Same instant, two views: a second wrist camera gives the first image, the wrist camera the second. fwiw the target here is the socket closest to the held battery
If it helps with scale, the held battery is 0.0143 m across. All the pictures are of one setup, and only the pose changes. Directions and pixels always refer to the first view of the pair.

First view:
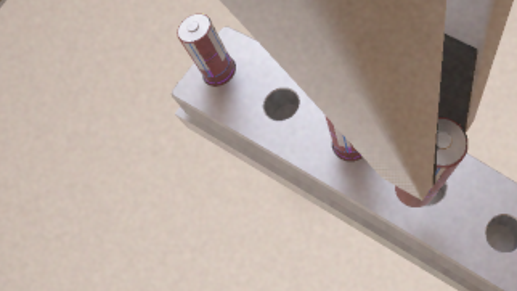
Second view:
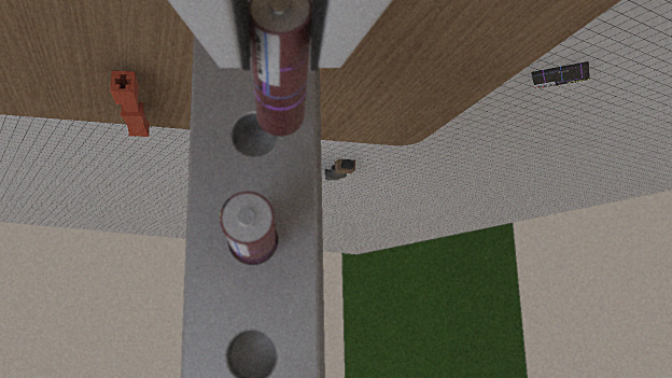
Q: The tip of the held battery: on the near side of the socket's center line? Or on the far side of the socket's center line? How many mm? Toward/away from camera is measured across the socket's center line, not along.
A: Near side, 7.6 mm
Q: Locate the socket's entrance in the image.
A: (427, 186)
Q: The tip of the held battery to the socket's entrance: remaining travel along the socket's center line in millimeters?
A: 19.7 mm

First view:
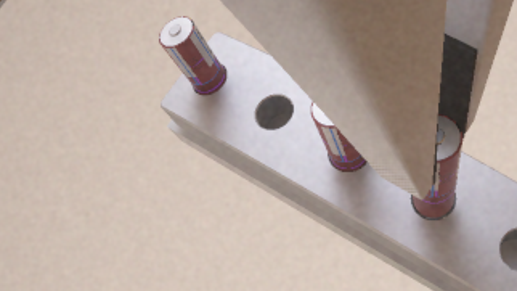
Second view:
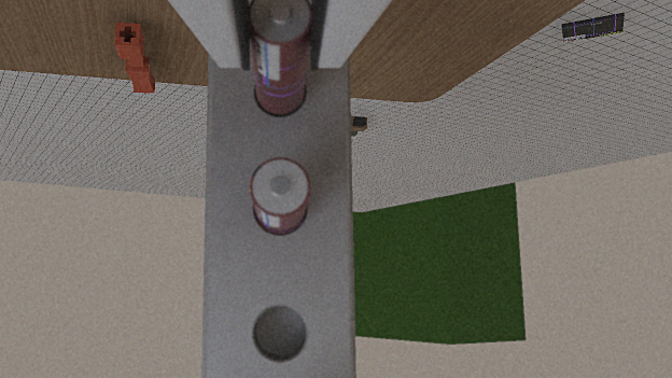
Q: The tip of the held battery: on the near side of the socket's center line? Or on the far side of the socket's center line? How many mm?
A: 0.0 mm
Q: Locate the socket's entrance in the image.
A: (433, 198)
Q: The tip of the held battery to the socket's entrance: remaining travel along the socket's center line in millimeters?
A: 0.2 mm

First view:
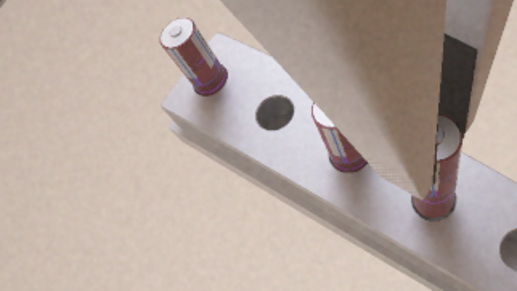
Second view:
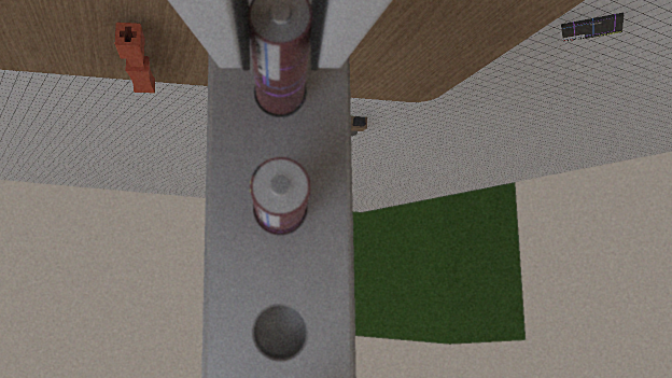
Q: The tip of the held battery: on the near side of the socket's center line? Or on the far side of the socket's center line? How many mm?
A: Far side, 0.1 mm
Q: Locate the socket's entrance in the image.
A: (433, 199)
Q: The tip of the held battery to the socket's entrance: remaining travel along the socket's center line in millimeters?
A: 0.6 mm

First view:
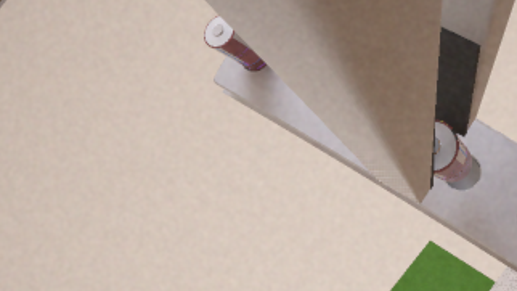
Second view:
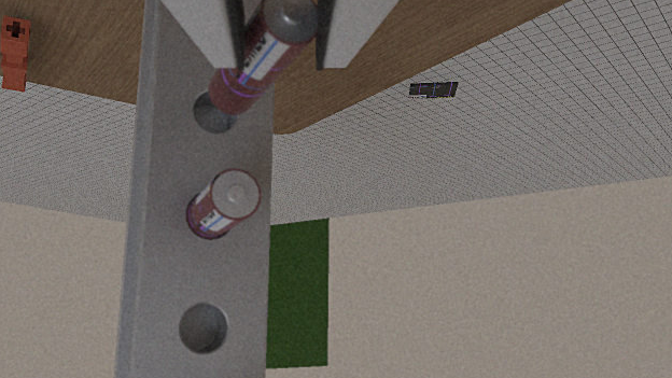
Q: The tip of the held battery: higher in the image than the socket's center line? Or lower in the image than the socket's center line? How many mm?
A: Higher, 1.3 mm
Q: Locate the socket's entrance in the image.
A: (461, 171)
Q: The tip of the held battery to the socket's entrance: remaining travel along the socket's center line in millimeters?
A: 23.8 mm

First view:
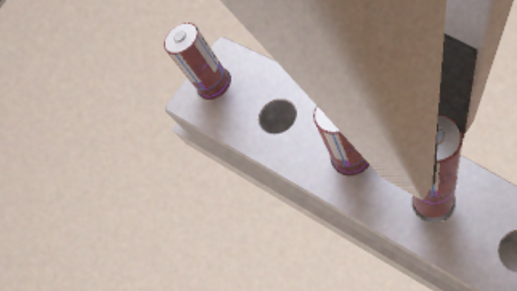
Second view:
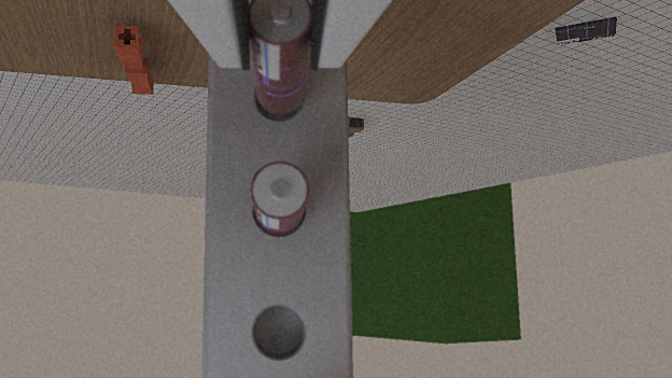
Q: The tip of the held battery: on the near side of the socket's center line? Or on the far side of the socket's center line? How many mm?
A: Near side, 0.2 mm
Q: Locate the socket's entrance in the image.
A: (433, 201)
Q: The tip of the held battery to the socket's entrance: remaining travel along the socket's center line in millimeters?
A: 4.3 mm

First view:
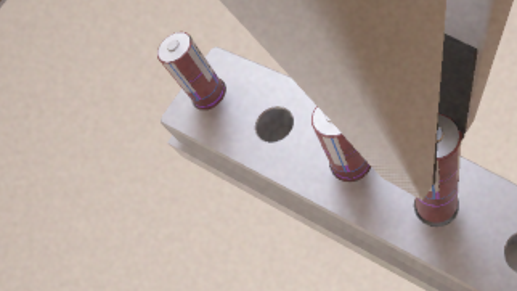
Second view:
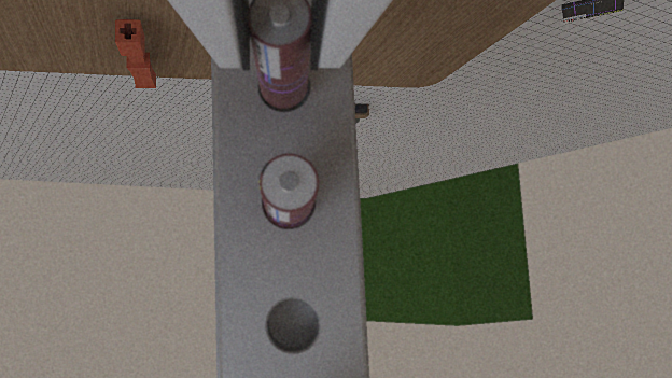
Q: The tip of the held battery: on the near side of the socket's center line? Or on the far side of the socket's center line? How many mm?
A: Far side, 0.2 mm
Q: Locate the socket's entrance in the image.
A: (436, 205)
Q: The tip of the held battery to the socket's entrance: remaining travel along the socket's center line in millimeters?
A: 1.3 mm
